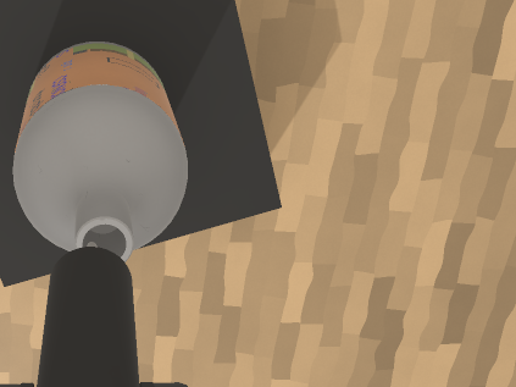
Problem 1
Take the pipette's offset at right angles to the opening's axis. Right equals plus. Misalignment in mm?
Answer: -3.0 mm

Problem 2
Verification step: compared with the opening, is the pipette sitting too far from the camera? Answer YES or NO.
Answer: NO

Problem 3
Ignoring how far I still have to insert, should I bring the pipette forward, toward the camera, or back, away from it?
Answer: I should bring it back.

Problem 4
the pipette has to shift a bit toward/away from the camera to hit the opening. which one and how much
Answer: away, 1.6 mm
